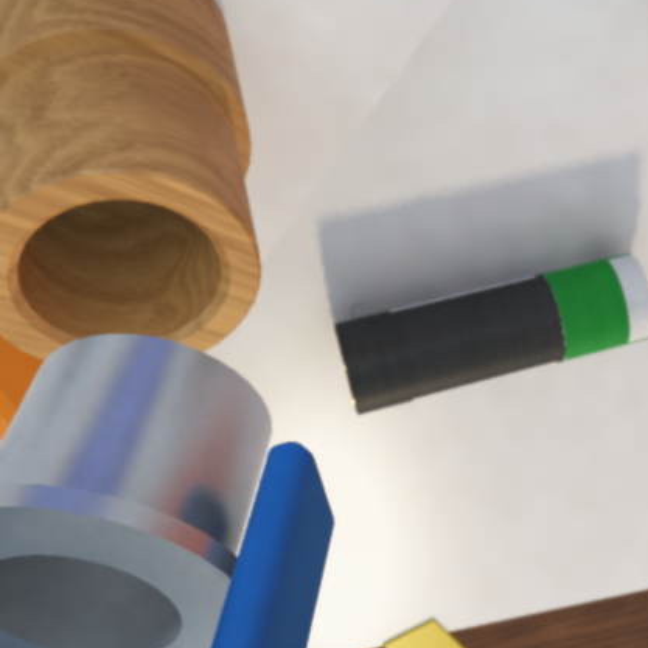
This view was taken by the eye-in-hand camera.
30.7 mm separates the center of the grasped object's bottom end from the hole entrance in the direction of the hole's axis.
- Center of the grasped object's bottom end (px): (156, 412)
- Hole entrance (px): (123, 280)
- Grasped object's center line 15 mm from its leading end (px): (103, 546)
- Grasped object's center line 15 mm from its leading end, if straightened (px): (167, 536)
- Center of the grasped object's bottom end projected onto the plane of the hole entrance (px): (140, 220)
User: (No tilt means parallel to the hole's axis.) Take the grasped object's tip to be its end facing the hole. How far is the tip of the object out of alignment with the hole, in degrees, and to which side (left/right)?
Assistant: 20 degrees, right
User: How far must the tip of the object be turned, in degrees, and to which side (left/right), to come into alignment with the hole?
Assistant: 20 degrees, left
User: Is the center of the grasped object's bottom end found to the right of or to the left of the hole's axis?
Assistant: Right
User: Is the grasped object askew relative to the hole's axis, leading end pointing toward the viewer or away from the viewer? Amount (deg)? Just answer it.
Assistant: 5 degrees toward
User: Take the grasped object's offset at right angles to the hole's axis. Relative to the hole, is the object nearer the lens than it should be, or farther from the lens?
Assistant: Nearer
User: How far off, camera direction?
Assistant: 8.8 mm too close to the camera.
